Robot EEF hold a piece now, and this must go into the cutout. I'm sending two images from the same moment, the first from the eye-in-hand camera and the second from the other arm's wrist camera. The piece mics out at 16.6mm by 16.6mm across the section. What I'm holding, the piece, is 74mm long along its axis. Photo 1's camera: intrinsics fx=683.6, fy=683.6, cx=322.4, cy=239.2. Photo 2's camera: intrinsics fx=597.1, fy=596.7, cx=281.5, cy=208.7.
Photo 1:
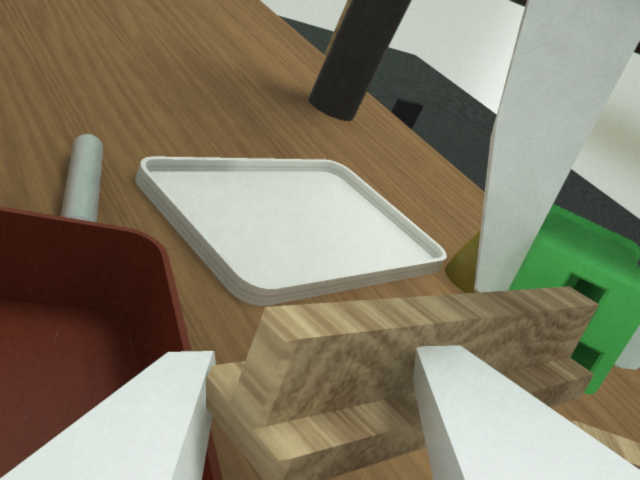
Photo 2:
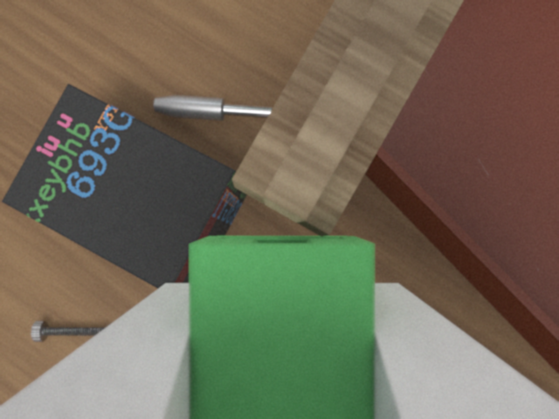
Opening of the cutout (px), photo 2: x=282, y=239
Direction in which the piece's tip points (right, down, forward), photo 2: [-0.50, 0.87, -0.01]
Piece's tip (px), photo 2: x=278, y=212
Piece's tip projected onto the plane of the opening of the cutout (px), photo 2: x=278, y=239
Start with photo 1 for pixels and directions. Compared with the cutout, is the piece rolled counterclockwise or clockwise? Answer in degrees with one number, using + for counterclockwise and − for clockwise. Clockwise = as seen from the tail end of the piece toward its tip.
2.5
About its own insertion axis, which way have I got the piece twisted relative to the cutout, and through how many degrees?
Counterclockwise, through 2.5 degrees.
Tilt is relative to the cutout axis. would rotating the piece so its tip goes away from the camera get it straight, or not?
no
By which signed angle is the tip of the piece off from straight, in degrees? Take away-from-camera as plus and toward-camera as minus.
+14.9°
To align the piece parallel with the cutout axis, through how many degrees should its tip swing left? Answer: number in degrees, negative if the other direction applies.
26.1
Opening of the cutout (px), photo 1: x=565, y=320
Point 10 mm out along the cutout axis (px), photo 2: x=282, y=168
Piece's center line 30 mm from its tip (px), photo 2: x=383, y=30
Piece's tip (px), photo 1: x=565, y=333
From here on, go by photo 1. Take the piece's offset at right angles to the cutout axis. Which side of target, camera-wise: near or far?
Far.
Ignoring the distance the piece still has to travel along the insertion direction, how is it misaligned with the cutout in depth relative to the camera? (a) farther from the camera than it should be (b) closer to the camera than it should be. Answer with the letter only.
a
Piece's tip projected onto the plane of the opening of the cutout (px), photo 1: x=565, y=326
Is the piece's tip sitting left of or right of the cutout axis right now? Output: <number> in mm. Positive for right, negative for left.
0
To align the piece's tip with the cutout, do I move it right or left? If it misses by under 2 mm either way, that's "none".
none
